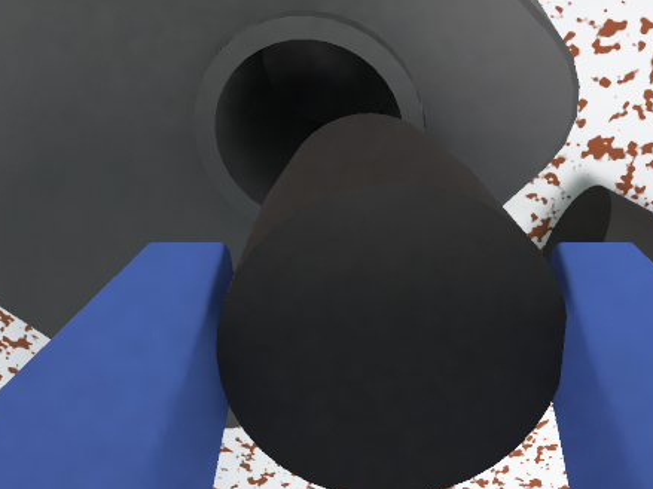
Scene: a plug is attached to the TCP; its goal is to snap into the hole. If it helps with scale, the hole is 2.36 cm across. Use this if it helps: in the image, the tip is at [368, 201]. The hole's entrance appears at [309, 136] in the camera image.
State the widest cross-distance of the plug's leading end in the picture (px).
173 px
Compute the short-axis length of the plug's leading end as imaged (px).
167 px
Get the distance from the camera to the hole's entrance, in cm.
10.2 cm
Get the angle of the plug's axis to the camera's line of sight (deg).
16°
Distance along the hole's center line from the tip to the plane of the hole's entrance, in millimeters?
13.2 mm
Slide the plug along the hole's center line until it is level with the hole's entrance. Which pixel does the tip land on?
[373, 157]
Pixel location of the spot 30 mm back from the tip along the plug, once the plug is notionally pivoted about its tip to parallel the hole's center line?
[352, 357]
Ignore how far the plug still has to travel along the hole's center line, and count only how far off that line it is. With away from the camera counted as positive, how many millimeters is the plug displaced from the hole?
0.8 mm
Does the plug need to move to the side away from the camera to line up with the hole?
No
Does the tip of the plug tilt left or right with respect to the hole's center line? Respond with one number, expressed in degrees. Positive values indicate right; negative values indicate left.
-3
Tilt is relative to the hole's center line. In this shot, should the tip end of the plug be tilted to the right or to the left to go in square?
It should be tilted to the right.
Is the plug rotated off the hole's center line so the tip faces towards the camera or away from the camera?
Away
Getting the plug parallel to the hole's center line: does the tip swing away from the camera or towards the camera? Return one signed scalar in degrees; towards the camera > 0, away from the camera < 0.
9
